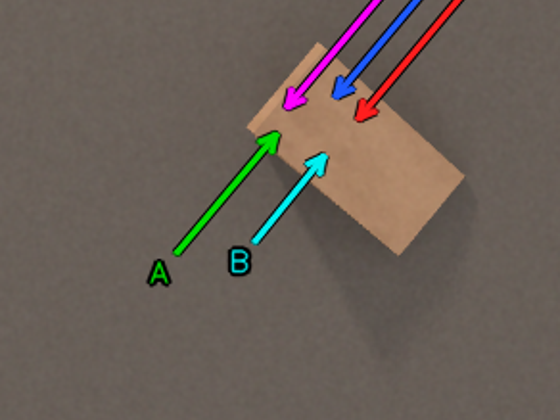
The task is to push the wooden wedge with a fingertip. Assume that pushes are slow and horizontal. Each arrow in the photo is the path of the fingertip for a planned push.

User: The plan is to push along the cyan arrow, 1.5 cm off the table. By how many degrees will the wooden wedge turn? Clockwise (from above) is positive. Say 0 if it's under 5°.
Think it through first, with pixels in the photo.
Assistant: The push goes from (255, 241) to (323, 156).
In the photo, it goes mostly up.
The center of mass is at (341, 138).
The push's line passes through the center of mass.
Pushing up, through the center of mass, slides it with almost no turn.
Answer: 0
